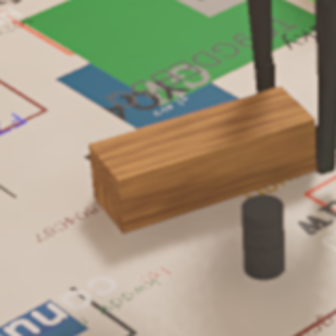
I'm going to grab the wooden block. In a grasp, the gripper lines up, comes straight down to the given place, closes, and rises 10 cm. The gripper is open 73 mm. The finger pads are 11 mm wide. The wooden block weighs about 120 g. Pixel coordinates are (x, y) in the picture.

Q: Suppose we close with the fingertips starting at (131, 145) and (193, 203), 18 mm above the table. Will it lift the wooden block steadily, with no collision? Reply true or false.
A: true
